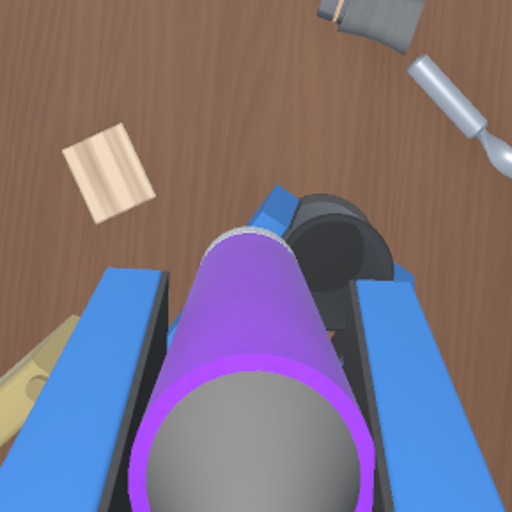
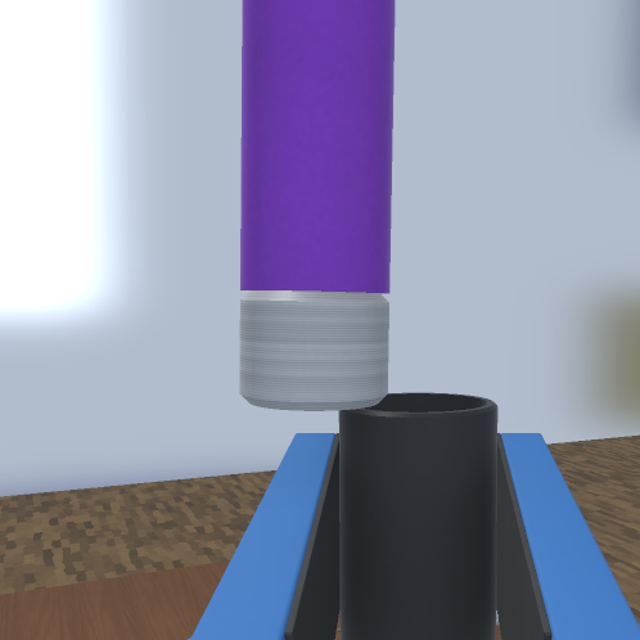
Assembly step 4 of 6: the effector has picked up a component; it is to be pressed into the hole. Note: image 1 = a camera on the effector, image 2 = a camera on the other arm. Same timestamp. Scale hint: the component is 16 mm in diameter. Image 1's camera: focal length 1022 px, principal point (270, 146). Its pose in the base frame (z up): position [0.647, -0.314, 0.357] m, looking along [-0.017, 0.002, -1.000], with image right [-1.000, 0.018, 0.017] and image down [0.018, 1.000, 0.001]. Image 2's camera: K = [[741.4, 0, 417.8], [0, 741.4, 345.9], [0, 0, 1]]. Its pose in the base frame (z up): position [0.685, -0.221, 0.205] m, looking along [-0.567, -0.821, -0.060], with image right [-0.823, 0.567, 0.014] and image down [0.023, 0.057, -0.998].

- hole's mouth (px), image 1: (335, 272)
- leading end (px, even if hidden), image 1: (249, 276)
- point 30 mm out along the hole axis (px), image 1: (351, 299)
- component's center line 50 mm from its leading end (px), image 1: (250, 335)
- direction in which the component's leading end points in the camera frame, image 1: [-0.02, -0.01, 1.00]
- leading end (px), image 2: (314, 401)
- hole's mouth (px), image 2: (418, 402)
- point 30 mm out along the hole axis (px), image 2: (418, 148)
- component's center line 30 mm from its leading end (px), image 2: (318, 122)
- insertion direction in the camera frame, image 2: [0.00, 1.00, 0.06]
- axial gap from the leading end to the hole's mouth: 1 mm
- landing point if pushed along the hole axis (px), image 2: (314, 411)
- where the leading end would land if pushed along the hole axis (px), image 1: (249, 275)

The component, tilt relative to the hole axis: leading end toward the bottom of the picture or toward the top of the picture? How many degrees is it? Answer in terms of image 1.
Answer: up, 1°

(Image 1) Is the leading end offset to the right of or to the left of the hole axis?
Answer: left

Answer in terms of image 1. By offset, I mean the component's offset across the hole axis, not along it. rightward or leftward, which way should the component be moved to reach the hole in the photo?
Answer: rightward

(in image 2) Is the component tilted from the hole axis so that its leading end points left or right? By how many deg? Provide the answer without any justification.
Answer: left, 1°

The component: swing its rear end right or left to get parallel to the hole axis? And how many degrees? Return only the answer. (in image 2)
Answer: left, 1°

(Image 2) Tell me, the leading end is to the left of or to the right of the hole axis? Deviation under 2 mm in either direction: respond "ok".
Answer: left

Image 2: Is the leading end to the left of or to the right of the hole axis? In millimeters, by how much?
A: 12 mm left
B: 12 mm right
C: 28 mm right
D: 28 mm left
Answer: A
